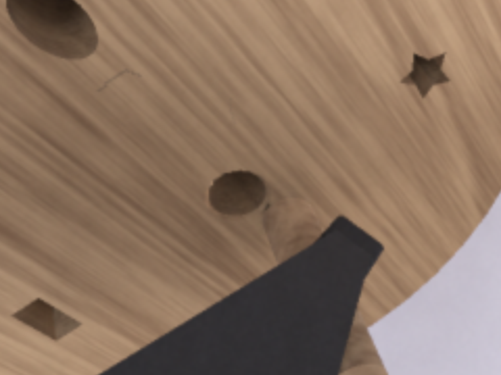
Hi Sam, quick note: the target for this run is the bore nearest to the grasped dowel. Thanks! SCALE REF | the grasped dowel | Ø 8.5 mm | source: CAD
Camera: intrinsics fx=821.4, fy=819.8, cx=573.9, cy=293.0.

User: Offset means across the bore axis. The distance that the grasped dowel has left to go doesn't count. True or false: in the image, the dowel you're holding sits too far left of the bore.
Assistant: False
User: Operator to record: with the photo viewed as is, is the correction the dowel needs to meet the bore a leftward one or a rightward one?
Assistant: Leftward
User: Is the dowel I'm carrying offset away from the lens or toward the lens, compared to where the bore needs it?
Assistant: It's offset away from the lens.
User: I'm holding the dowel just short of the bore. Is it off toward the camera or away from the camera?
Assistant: It's off away from the camera.
